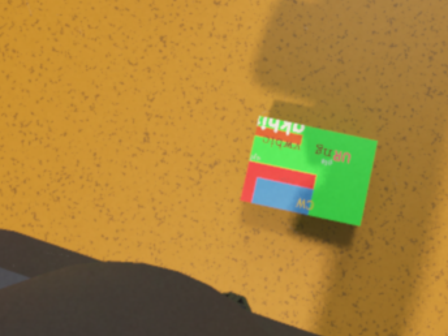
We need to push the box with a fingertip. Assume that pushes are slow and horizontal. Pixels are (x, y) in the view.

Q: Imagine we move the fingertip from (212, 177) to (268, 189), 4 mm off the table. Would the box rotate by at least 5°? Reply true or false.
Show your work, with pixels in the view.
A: In the view, it goes mostly right.
The center of mass is at (310, 170).
The push's line passes below the center of mass.
Pushing right, below the center of mass, turns it counterclockwise.
Answer: true
